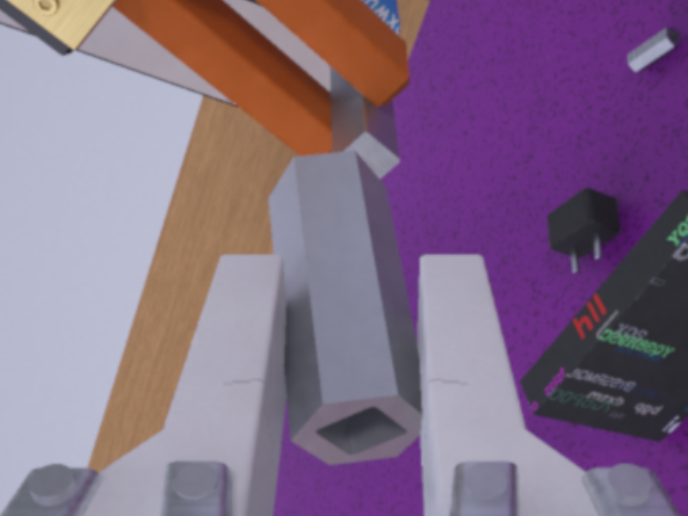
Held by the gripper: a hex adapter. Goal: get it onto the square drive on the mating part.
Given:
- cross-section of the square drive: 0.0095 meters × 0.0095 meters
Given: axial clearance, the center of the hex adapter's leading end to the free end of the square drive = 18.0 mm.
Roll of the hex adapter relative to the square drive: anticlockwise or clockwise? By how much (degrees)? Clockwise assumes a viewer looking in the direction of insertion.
clockwise, 14°
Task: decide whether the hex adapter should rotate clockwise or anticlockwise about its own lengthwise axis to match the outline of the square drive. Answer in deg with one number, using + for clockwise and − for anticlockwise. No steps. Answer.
-14
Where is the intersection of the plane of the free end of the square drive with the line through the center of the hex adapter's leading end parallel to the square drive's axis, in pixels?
(326, 132)
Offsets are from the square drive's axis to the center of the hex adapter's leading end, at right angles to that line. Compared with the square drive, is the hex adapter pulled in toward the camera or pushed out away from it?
Pulled in
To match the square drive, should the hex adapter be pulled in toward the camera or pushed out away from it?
Pushed out
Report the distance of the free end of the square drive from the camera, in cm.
17.4 cm
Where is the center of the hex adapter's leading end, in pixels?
(327, 190)
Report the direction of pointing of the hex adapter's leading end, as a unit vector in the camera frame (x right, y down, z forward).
[-0.14, -0.81, 0.57]
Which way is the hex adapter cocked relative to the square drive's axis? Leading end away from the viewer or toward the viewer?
toward
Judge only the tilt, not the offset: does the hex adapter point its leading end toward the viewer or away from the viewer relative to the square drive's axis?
toward
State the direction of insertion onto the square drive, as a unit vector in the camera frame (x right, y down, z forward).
[-0.05, -0.72, 0.70]
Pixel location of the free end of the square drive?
(366, 161)
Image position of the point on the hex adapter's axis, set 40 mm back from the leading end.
(355, 387)
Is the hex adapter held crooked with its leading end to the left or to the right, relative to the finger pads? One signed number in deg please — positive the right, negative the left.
-8
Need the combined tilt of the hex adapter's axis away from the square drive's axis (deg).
10°
